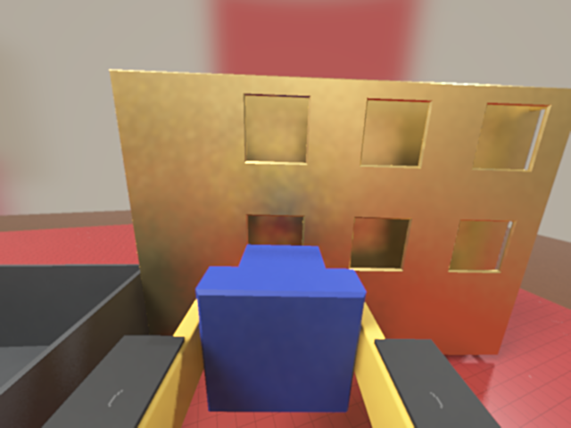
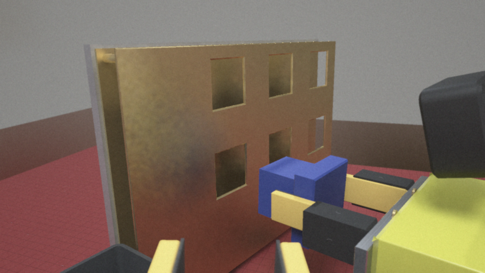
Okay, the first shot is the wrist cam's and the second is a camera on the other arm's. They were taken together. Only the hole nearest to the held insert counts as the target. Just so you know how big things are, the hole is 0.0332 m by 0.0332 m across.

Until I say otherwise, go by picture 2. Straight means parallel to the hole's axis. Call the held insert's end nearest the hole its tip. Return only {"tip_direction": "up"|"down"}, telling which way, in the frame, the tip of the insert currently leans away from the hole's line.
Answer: {"tip_direction": "up"}
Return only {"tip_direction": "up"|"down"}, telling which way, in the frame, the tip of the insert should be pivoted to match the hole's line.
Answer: {"tip_direction": "down"}
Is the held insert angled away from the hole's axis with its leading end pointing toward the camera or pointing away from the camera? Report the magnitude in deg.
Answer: 1° toward
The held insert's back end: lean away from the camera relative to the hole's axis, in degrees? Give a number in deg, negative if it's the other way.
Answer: +1
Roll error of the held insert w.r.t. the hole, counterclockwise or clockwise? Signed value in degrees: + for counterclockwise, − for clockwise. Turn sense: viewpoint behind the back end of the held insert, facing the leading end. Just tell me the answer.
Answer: 0
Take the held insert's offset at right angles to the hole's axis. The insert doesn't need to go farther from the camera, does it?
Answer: No, it doesn't.
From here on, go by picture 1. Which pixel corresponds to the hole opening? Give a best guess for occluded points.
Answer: (275, 242)
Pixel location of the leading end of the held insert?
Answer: (282, 276)
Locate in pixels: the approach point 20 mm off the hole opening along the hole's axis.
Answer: (273, 256)
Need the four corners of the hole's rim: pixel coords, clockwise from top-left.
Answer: (247, 215), (303, 217), (301, 267), (248, 266)
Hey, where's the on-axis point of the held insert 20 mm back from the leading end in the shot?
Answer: (281, 305)
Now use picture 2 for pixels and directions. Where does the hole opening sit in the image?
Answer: (232, 170)
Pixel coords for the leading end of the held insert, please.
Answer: (272, 183)
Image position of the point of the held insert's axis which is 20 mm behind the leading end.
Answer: (297, 192)
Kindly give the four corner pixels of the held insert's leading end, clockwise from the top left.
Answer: (259, 168), (286, 156), (284, 197), (258, 213)
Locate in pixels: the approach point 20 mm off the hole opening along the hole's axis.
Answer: (253, 176)
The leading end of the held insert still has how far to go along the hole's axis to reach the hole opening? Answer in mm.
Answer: 33 mm
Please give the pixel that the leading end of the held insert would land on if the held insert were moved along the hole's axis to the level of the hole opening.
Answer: (236, 173)
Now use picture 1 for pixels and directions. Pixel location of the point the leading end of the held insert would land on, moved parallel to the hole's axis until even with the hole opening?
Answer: (282, 248)
